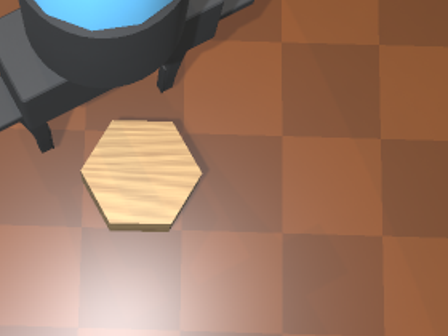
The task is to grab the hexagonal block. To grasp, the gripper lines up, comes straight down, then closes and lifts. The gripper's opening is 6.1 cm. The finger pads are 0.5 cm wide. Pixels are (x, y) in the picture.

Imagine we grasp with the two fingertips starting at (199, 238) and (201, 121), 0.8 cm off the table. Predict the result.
It slips out as the fingers close.
